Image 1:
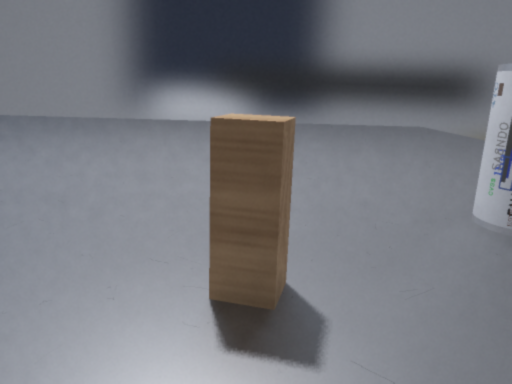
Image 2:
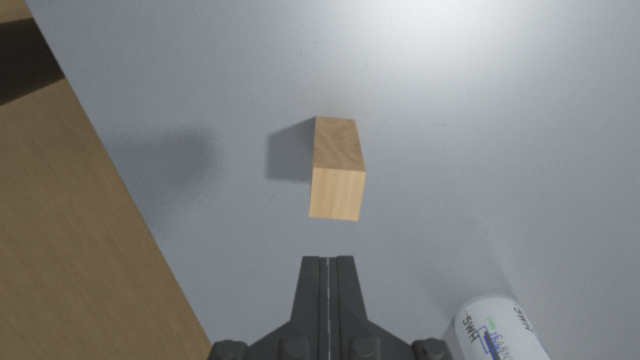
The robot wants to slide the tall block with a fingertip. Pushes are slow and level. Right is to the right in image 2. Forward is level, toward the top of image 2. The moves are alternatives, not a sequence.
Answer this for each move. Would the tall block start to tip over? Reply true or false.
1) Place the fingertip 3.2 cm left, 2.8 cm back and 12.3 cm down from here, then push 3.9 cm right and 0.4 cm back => true
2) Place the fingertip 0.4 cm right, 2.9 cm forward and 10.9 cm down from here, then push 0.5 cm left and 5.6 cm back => true
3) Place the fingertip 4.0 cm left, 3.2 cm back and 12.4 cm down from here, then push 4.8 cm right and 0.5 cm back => true
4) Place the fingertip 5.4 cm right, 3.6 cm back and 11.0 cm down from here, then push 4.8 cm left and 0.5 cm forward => true
